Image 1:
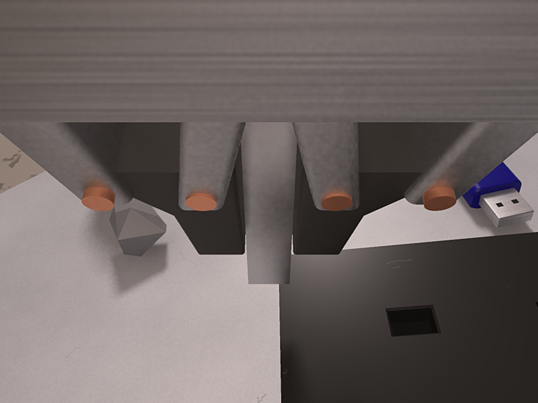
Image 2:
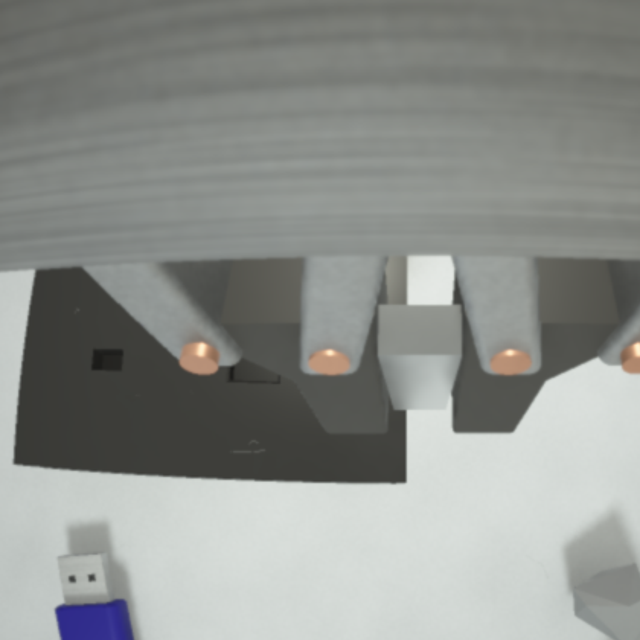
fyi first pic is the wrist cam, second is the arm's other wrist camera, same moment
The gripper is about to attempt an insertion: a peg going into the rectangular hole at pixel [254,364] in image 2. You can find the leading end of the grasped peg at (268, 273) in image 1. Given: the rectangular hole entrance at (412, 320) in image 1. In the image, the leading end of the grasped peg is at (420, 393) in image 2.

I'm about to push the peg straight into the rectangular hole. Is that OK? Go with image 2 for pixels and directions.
No. Swing the peg's back end 8° right, pivoting on its bottom. Move the peg 33.0 mm left and 7.4 mm up in the image. Then push it straight in.
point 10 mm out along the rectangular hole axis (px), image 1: (415, 296)
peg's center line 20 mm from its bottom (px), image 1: (268, 215)
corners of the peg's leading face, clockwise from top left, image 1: (249, 263), (288, 263), (289, 284), (248, 284)
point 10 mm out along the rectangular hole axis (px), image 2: (248, 354)
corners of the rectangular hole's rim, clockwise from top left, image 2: (230, 347), (279, 349), (277, 381), (228, 379)
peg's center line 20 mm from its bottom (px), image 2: (420, 372)
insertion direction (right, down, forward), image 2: [-0.14, 0.20, 0.97]
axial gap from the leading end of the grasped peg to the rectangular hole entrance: 13.5 mm
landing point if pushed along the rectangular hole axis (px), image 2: (410, 403)
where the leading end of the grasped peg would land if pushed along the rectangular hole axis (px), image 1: (276, 305)
